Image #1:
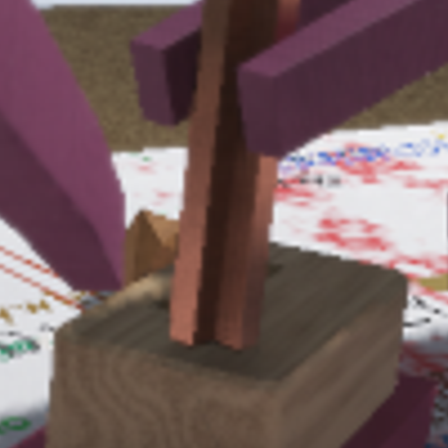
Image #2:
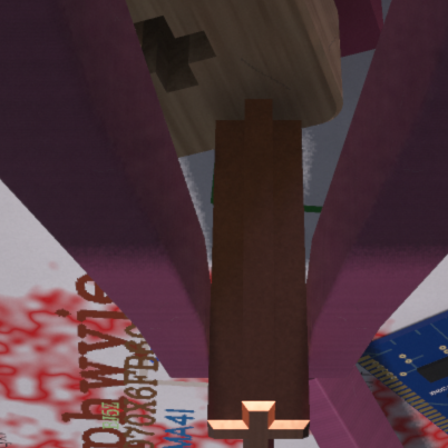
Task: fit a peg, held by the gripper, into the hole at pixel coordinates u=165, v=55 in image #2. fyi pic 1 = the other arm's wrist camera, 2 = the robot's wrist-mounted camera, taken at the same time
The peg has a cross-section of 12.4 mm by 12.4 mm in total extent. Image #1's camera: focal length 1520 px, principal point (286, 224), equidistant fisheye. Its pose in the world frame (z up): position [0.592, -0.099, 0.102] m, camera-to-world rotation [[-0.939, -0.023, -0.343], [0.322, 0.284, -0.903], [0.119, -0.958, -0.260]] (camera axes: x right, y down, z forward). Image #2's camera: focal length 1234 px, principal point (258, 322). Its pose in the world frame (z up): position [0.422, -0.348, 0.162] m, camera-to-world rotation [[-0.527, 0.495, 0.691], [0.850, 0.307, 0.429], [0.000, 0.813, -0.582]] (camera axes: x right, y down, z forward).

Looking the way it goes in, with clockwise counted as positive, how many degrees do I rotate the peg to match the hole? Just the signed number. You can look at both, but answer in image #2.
-19
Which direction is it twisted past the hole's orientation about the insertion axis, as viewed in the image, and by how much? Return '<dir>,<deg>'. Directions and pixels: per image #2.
clockwise,19
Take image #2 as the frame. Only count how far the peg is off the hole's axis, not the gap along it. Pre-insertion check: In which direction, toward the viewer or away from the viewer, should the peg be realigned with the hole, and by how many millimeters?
Toward the viewer, 10.7 mm
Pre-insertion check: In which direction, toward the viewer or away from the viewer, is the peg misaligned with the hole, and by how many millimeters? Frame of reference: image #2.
Away from the viewer, 10.7 mm
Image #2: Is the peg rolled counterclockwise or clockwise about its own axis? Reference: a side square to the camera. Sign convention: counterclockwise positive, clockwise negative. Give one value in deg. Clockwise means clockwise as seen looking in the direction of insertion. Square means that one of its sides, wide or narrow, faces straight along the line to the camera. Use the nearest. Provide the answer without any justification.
0
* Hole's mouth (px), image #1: (196, 311)
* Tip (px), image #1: (212, 338)
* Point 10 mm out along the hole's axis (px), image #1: (203, 245)
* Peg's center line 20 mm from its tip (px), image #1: (228, 192)
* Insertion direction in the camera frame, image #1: [-0.12, 0.96, 0.26]
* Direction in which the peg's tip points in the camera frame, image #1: [-0.12, 0.96, 0.26]
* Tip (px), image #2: (258, 125)
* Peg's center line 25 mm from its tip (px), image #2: (258, 259)
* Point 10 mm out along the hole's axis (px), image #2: (161, 106)
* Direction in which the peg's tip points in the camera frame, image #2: [0.00, -0.81, 0.58]
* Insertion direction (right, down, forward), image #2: [0.00, -0.81, 0.58]
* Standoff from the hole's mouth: 2.3 mm
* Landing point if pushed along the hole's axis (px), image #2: (258, 114)
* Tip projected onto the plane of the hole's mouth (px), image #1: (210, 354)
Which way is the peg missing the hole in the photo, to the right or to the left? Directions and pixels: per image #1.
It's missing it to the right.
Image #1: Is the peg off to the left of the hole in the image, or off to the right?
It's off to the right.
